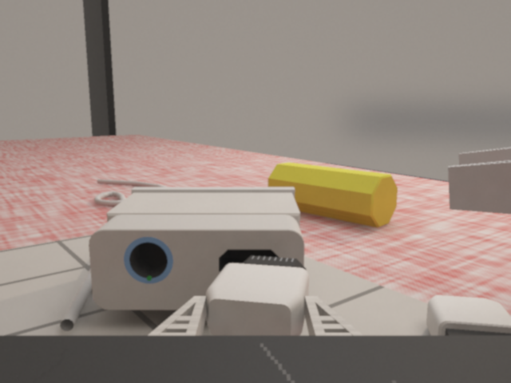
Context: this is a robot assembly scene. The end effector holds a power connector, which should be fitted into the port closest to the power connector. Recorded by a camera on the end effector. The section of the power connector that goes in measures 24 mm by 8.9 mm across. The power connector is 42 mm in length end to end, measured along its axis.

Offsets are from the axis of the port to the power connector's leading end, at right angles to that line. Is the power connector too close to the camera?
Yes.

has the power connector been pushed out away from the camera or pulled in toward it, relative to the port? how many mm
pulled in toward the camera, 2 mm

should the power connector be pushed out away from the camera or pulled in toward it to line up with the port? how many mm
pushed out away from the camera, 2 mm

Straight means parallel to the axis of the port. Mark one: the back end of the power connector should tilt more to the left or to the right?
right

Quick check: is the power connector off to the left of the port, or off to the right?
It's off to the right.
